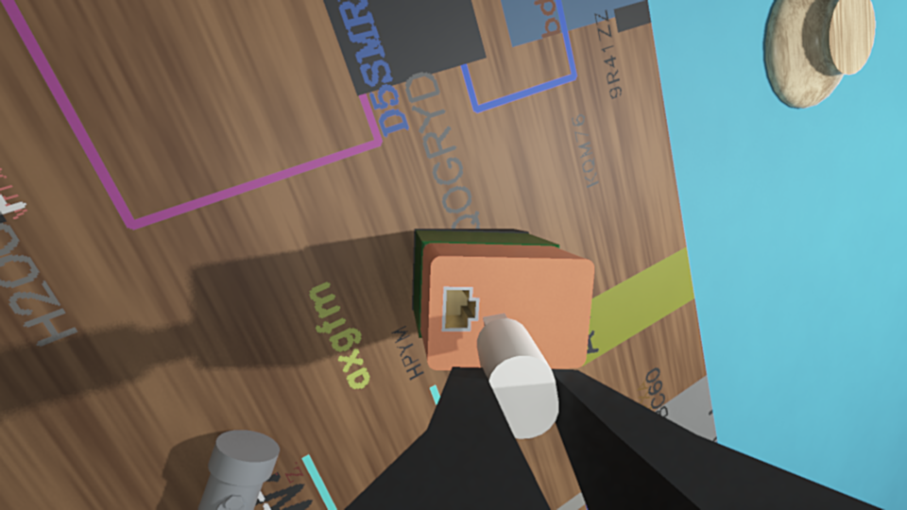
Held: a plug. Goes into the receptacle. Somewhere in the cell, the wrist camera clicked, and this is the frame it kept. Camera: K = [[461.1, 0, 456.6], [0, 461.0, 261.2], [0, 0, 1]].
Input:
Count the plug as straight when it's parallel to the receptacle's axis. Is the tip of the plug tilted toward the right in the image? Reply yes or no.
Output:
yes
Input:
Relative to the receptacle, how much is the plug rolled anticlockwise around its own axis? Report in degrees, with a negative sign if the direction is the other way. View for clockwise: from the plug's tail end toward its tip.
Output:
13
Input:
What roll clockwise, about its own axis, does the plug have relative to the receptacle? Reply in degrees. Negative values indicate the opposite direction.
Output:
-13
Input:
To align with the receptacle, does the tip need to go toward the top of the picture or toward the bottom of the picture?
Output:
up
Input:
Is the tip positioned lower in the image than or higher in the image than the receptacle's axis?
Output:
lower
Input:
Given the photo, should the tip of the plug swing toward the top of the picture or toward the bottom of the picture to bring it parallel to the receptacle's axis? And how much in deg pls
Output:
up, 1 degree
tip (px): (496, 333)
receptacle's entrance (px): (457, 309)
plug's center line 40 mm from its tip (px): (521, 392)
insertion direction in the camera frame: [-0.15, -0.17, 0.98]
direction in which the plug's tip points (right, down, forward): [-0.04, -0.16, 0.99]
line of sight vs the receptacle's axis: 18 degrees
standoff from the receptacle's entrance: 7.6 mm
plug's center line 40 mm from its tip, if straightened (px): (540, 394)
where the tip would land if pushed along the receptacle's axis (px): (491, 325)
